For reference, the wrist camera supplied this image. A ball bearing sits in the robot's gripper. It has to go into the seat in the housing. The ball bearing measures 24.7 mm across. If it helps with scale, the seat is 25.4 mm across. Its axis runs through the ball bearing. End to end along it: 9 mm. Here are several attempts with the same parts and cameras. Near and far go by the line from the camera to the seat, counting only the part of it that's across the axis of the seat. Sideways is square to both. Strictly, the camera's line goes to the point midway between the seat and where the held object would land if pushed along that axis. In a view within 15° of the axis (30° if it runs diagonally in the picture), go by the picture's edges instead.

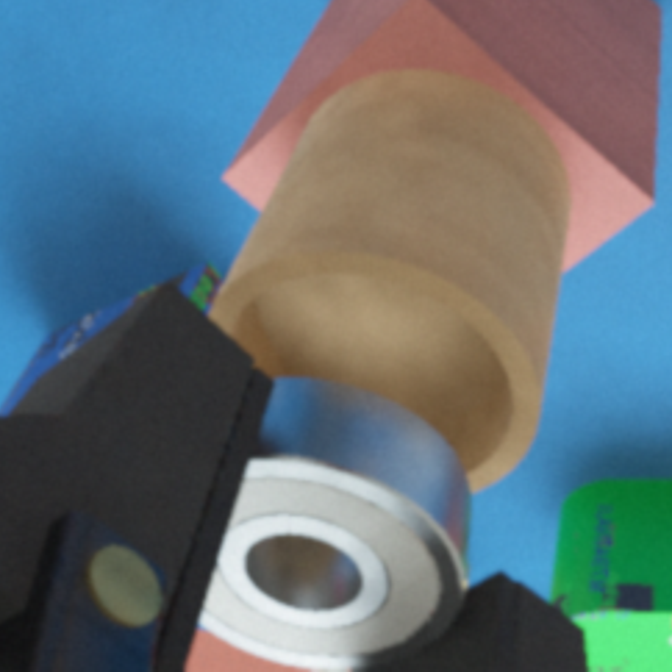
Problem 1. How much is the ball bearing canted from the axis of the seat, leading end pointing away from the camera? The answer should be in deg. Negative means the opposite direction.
5
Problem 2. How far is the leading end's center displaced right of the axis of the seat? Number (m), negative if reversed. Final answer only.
-0.0008
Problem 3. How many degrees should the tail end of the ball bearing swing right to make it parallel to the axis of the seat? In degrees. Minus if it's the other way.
-3
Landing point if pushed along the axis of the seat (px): (347, 417)

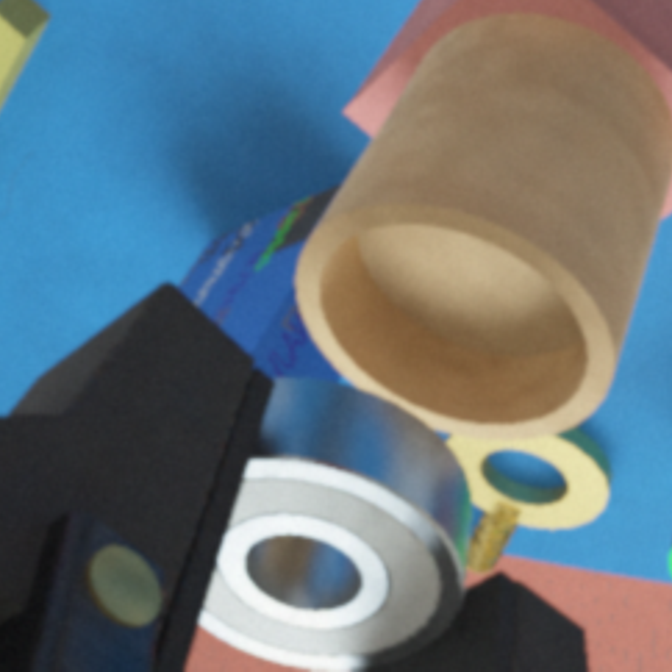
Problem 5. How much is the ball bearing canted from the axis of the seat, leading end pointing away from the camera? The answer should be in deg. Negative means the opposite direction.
15
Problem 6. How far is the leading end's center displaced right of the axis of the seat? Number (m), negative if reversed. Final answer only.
-0.0039
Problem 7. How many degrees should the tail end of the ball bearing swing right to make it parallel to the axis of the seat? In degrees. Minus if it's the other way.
-9
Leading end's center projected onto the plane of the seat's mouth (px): (397, 341)

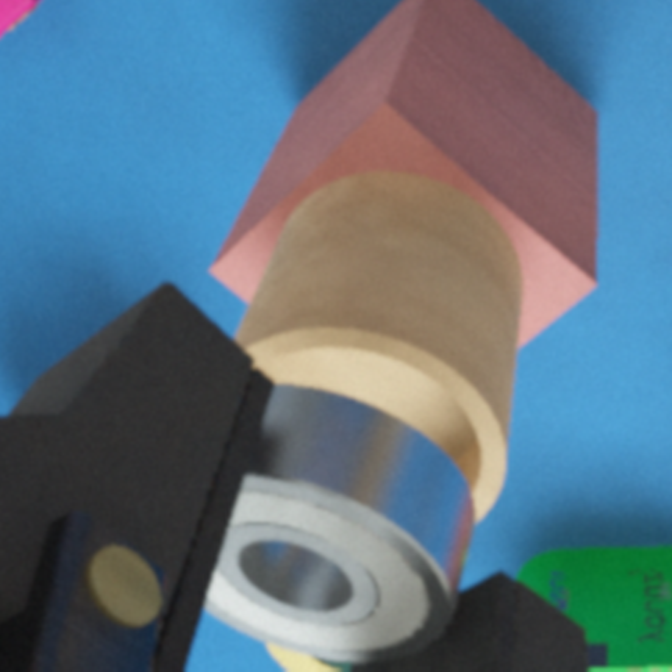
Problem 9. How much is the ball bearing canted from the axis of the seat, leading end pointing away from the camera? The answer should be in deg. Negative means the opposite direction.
-9
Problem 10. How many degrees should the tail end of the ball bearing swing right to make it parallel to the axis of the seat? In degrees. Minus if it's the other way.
4
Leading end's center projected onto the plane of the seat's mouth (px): (362, 365)

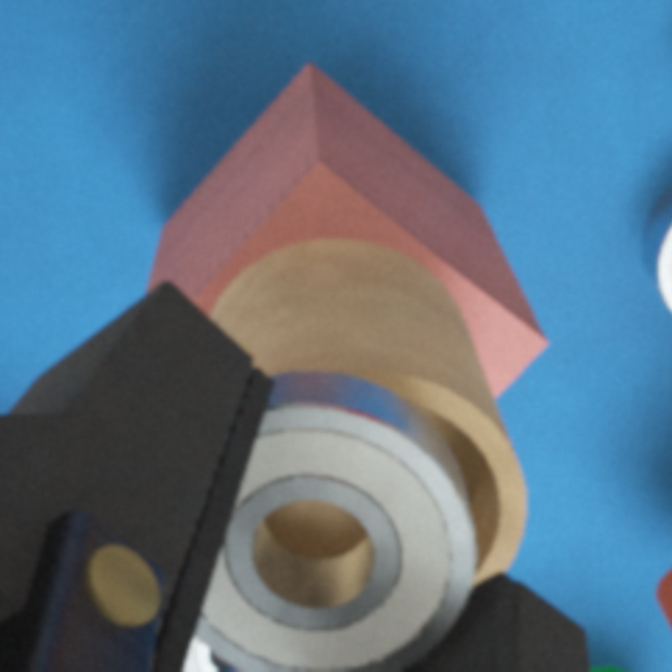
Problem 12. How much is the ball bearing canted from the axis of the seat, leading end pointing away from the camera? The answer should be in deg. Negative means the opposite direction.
12
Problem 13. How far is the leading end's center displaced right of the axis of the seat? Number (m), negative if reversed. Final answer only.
-0.0033
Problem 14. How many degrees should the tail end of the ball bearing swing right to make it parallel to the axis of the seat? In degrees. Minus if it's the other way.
4
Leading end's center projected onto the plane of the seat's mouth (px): (315, 484)

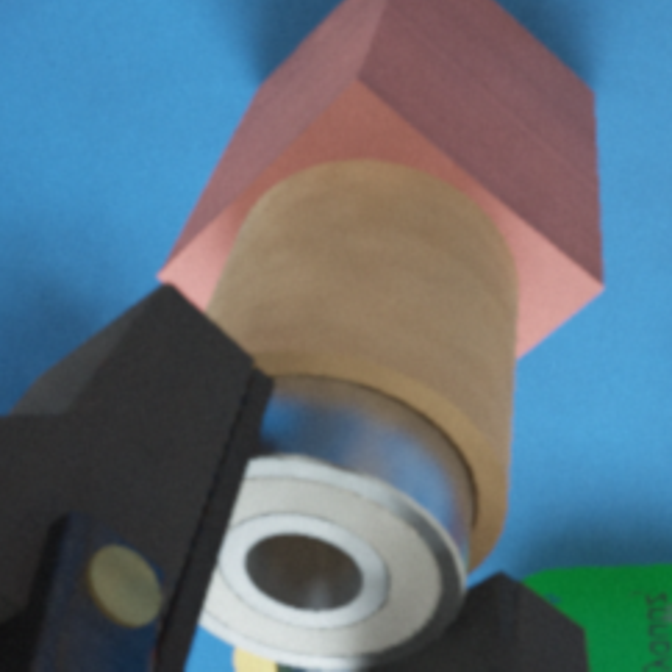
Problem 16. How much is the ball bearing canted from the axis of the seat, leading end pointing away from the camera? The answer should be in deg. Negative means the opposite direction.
0
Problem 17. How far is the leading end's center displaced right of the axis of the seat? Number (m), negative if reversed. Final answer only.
-0.0003
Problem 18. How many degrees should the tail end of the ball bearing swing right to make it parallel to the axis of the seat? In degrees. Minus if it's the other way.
0
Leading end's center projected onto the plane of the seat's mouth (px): (322, 490)

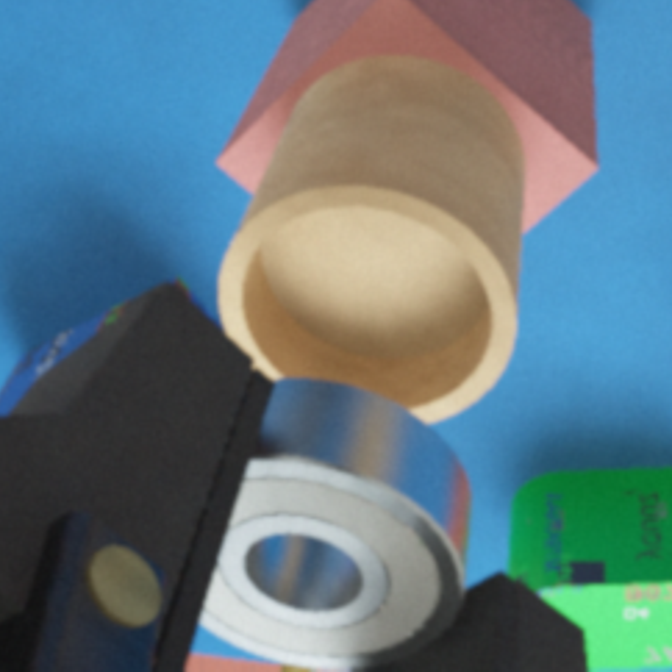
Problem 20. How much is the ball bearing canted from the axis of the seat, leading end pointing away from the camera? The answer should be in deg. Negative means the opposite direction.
0
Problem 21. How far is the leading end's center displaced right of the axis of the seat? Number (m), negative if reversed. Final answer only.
0.0000
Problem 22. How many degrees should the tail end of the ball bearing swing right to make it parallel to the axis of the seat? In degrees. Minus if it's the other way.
0
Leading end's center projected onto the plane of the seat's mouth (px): (365, 315)

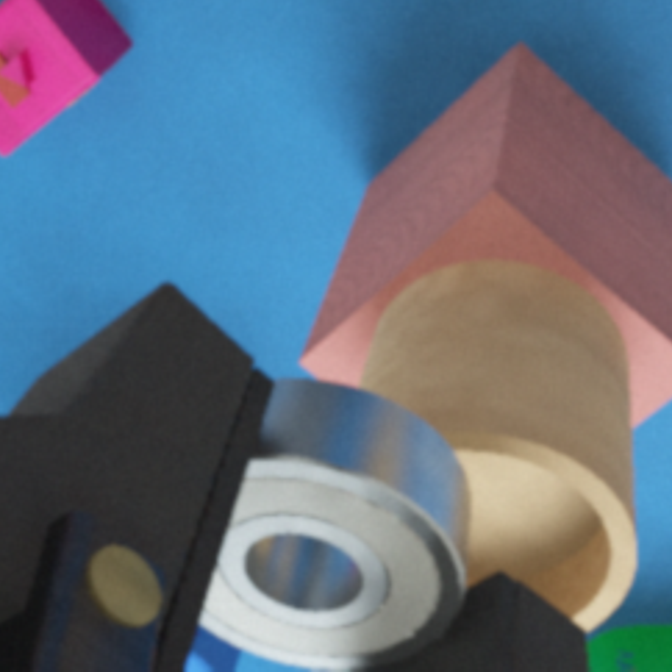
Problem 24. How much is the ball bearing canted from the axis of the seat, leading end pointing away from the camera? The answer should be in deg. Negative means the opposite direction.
-3
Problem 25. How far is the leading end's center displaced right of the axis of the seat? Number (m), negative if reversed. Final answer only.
-0.0142
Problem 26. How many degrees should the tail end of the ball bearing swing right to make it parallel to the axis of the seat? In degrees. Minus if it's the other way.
-2
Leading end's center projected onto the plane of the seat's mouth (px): (342, 424)

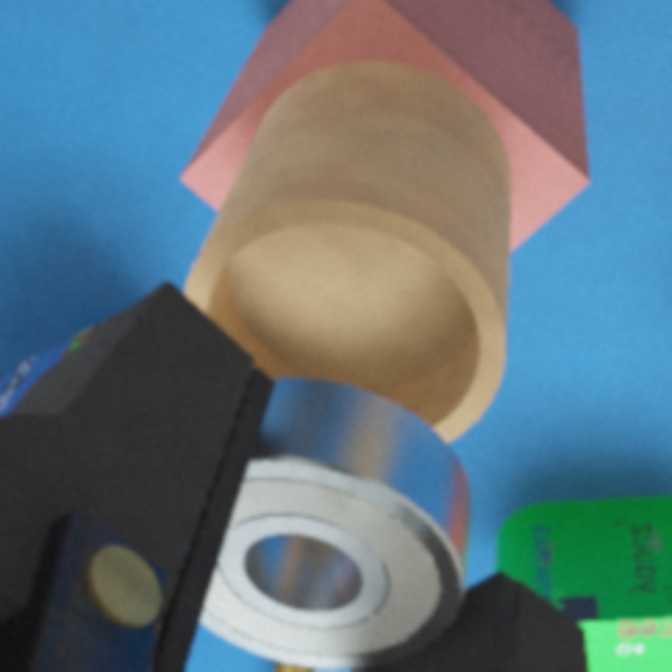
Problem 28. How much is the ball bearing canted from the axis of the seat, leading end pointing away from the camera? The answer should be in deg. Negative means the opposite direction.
-2
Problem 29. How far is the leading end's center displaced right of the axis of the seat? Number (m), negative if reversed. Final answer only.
0.0013
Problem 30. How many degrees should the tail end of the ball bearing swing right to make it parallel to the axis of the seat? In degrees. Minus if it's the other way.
1
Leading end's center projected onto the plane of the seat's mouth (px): (346, 380)
